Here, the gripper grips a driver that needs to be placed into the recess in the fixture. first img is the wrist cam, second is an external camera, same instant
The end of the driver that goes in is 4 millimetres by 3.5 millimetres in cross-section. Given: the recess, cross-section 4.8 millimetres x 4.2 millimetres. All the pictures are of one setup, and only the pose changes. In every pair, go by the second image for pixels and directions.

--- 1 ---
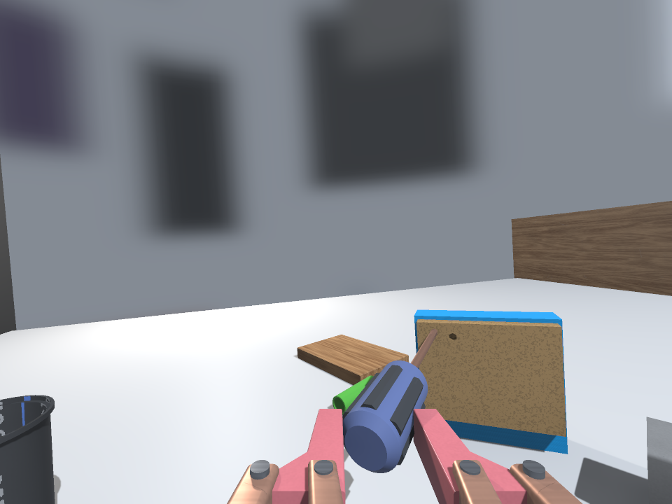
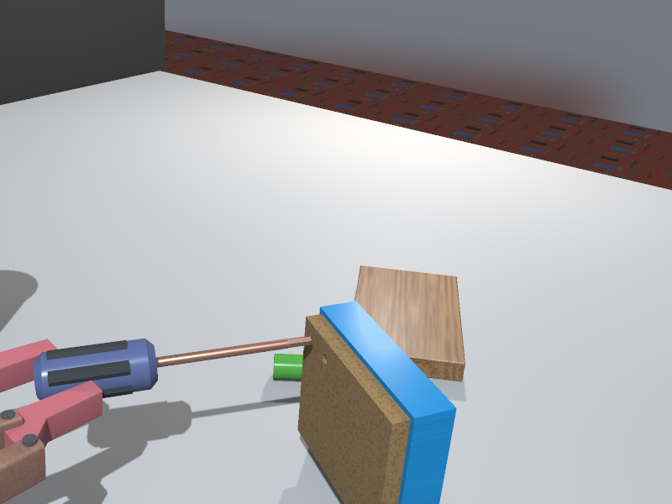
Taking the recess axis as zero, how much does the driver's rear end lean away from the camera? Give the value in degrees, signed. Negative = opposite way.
8

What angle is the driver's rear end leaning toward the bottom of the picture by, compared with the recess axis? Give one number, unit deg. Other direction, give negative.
-2

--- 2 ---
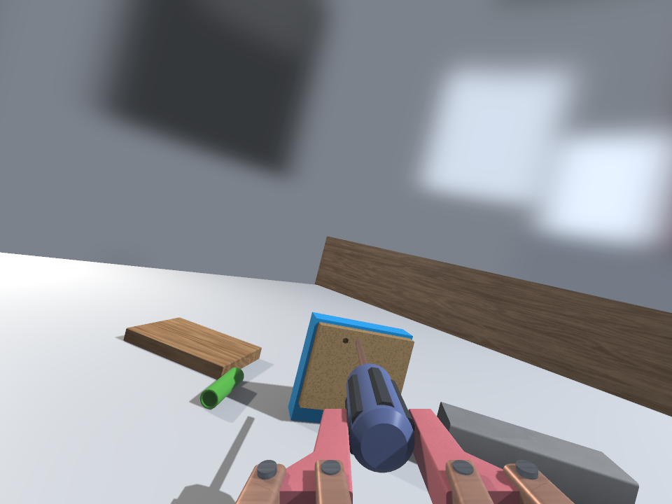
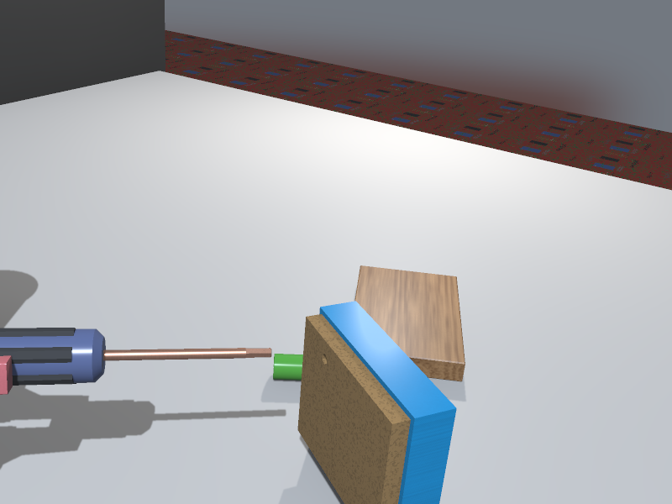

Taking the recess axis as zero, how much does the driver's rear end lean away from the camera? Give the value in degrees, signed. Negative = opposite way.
12

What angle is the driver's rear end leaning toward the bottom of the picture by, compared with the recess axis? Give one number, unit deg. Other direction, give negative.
-10

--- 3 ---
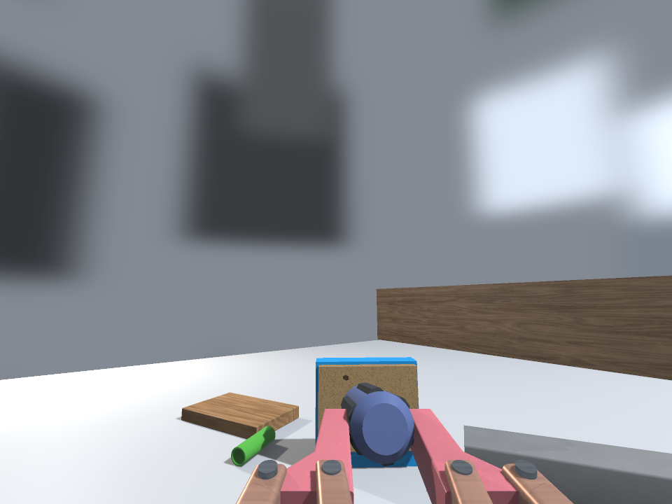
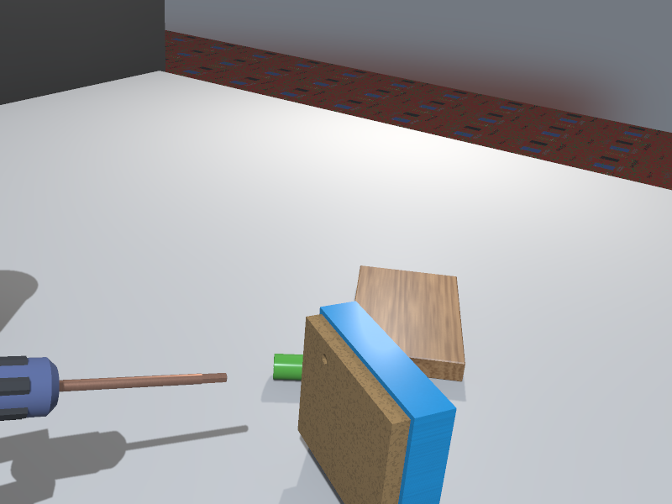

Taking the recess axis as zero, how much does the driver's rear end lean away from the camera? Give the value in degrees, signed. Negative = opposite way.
-8

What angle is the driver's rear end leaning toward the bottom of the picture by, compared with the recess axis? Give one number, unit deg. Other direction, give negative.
-7
